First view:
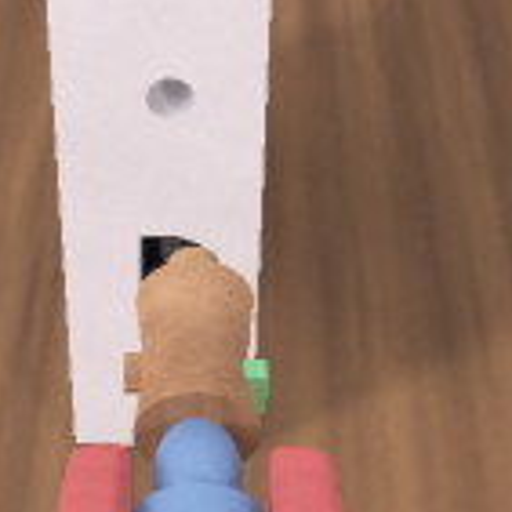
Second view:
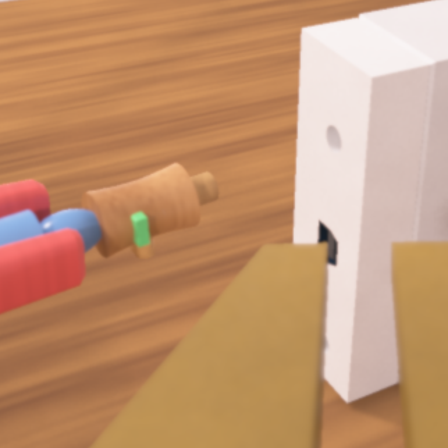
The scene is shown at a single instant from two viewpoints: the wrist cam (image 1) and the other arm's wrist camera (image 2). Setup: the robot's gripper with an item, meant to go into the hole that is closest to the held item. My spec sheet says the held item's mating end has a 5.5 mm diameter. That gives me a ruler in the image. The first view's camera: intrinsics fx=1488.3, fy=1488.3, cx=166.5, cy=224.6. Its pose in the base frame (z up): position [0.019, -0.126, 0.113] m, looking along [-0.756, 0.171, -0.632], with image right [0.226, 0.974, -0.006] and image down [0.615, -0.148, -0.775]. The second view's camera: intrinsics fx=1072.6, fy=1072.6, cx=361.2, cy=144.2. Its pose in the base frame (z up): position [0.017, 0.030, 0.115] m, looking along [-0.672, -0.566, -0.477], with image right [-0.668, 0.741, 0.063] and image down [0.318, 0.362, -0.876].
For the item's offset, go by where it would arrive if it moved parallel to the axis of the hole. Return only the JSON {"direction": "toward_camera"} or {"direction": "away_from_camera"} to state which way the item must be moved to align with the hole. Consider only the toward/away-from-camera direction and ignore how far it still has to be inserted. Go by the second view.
{"direction": "away_from_camera"}

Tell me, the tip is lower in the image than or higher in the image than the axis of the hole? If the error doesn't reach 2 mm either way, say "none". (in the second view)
lower

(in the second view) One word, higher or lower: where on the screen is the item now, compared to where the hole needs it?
lower
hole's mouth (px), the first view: (169, 98)
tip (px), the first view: (193, 264)
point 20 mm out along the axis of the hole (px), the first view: (165, 205)
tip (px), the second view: (211, 185)
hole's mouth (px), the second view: (333, 139)
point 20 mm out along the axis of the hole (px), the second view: (242, 162)
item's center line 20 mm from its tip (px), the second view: (108, 221)
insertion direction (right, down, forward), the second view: [0.83, -0.22, 0.51]
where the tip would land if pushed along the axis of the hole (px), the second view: (342, 152)
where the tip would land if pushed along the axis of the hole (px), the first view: (197, 108)
